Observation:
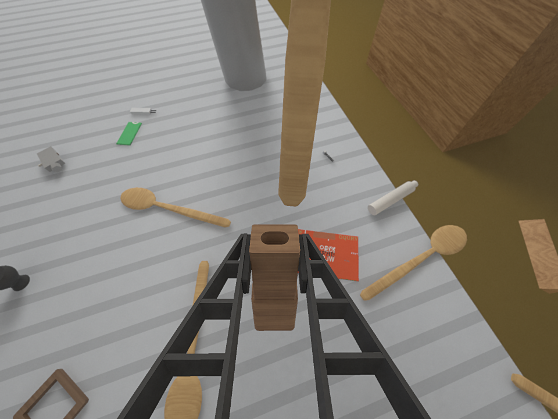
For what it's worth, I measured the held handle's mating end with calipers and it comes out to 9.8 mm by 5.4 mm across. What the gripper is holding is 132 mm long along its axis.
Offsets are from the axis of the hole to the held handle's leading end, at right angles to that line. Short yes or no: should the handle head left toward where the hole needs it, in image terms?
Yes
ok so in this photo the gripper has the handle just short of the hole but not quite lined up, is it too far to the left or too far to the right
too far to the right
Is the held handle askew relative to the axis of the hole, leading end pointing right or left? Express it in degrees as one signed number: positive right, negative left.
-2
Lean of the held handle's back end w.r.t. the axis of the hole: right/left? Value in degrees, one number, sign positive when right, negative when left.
2
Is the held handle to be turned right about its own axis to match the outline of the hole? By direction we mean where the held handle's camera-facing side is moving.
yes
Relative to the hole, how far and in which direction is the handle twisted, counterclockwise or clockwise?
It's twisted 5° clockwise.
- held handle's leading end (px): (291, 203)
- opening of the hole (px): (274, 237)
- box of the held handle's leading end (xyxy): [283, 200, 299, 206]
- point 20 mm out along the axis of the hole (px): (274, 201)
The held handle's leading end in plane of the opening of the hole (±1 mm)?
no
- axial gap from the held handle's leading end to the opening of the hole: 20.4 mm
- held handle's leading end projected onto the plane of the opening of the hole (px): (288, 240)
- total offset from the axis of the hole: 6.1 mm
